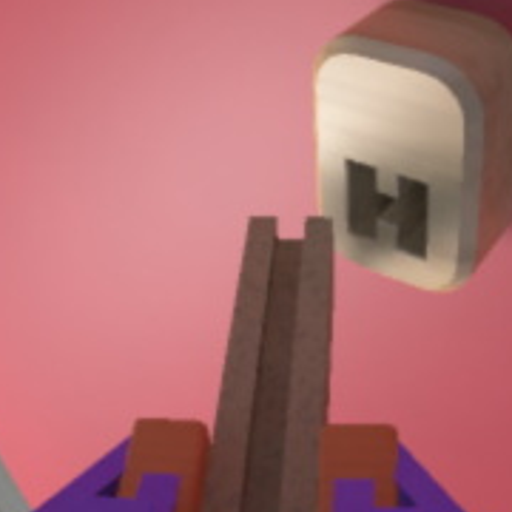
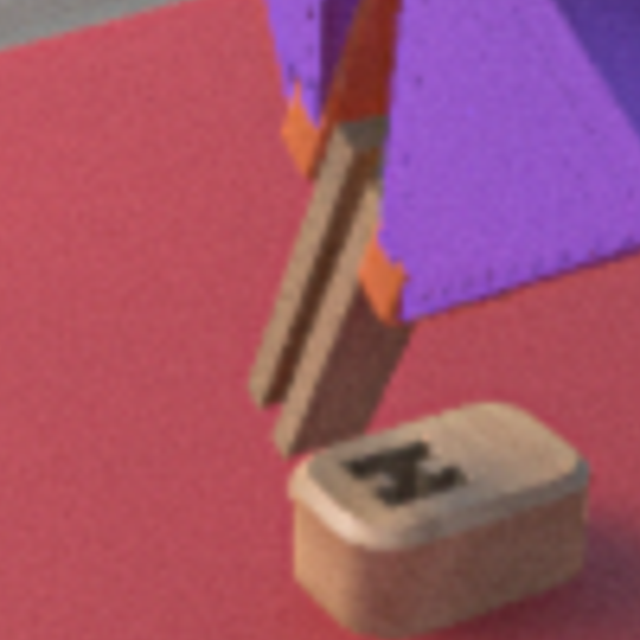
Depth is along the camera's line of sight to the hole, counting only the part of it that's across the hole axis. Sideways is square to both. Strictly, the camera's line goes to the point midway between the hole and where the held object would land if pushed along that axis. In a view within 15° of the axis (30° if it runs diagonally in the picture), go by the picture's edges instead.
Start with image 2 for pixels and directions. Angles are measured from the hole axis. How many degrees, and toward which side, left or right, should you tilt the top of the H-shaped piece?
14 degrees, left

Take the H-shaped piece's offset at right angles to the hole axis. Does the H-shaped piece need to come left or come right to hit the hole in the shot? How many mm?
Right, 11.3 mm

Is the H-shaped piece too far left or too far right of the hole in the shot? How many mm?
Left, 11.3 mm

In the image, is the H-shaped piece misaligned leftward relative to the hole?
Yes

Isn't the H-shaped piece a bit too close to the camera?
No

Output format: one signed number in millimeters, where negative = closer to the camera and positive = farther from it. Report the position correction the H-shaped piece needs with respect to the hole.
-5.7

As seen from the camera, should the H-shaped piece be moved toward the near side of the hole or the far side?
near

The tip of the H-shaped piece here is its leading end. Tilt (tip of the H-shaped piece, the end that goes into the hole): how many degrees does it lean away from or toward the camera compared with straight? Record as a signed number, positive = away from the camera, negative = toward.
28°

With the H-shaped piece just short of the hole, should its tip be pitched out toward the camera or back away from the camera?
Out toward the camera

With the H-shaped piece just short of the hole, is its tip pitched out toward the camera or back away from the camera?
Back away from the camera
